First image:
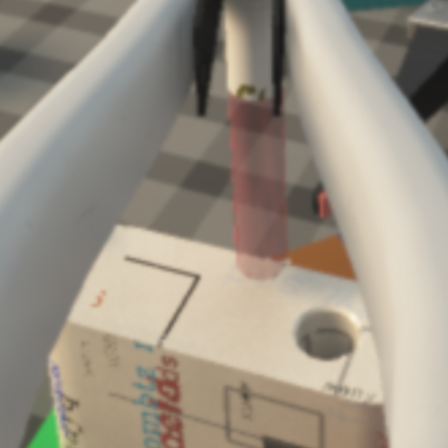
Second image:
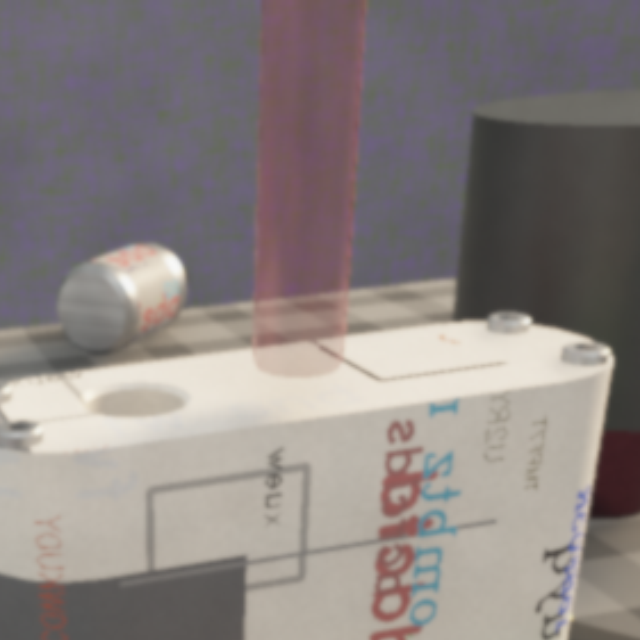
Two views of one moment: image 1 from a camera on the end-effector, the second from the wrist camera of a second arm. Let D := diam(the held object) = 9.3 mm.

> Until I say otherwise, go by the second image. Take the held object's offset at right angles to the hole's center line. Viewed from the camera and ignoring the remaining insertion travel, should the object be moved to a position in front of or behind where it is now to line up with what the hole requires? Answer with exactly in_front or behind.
behind
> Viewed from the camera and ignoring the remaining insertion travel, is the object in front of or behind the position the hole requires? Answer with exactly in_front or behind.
in_front
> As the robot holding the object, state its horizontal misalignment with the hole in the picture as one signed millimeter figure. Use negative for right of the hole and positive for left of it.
-17 mm
